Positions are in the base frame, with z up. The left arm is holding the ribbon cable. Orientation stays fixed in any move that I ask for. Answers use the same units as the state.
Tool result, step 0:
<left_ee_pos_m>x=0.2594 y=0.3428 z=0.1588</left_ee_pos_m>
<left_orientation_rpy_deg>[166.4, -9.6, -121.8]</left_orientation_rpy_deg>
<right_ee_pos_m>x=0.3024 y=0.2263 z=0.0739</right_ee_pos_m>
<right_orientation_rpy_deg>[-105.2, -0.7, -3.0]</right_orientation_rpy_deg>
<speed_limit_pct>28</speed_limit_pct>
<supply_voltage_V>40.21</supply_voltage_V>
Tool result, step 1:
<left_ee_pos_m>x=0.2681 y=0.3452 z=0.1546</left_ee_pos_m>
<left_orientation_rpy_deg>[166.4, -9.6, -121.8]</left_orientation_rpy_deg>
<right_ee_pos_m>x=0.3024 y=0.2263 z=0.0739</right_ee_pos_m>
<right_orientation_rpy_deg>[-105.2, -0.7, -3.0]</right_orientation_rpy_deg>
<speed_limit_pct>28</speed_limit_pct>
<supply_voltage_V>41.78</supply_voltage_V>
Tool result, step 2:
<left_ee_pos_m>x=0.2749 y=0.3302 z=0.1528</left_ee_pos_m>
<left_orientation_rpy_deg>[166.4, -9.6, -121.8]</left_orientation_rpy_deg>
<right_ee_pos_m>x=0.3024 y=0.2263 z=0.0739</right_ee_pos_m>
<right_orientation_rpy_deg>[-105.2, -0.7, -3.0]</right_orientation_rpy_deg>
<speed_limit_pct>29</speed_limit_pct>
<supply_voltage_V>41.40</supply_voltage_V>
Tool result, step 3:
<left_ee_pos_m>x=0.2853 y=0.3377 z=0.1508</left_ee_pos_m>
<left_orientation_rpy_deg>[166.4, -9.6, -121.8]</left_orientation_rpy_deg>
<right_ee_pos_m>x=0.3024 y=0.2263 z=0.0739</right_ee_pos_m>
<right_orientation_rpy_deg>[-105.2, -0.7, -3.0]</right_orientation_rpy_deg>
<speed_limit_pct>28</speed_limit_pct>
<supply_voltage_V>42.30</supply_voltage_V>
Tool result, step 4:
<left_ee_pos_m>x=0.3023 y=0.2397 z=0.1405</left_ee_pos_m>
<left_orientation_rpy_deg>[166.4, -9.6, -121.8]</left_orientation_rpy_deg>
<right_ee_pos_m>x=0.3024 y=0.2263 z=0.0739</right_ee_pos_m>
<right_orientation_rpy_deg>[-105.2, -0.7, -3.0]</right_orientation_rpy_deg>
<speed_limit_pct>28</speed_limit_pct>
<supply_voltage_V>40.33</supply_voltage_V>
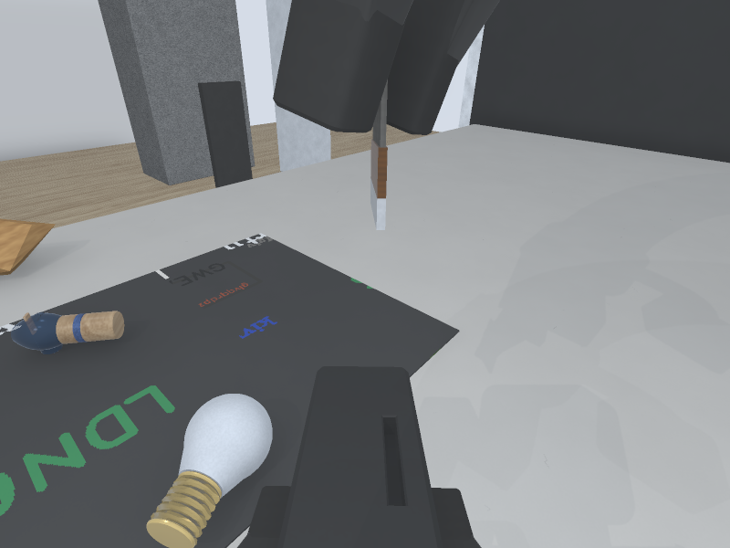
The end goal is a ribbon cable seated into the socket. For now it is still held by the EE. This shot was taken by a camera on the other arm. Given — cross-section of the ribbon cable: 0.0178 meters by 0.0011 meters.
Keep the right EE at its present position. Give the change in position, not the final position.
x=0.0000 y=0.0000 z=0.0000
